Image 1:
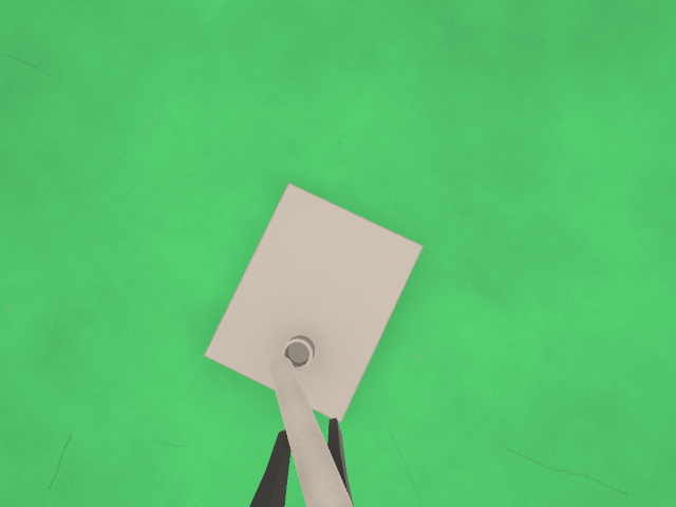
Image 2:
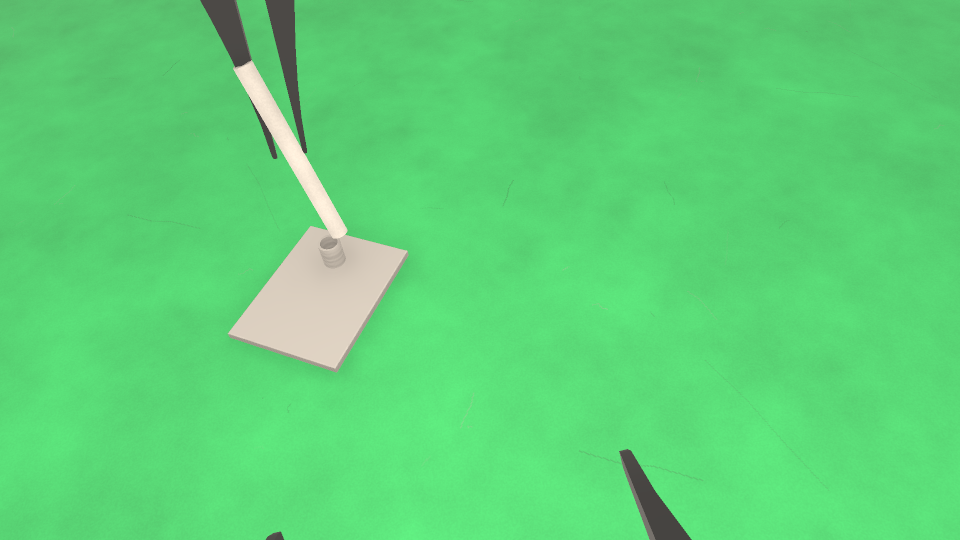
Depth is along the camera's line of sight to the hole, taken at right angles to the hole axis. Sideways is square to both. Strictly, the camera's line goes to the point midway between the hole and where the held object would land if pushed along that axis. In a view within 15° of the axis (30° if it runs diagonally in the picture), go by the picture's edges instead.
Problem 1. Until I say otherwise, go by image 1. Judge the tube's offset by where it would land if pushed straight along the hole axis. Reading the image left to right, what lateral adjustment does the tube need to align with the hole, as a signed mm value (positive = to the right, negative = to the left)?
+5 mm
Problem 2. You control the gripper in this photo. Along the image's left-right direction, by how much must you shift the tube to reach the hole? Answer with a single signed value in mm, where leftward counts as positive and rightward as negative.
-5 mm
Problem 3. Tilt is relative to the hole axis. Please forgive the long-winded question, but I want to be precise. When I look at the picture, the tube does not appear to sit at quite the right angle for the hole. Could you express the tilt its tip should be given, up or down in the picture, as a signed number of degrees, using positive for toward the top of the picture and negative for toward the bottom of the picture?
-10°
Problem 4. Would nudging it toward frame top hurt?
No
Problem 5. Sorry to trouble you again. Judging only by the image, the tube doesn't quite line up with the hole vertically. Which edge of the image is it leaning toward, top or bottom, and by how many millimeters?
Bottom, 5 mm
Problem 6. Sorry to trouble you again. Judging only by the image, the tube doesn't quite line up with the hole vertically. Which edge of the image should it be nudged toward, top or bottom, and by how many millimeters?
Top, 5 mm
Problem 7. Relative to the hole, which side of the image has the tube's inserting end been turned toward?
Left
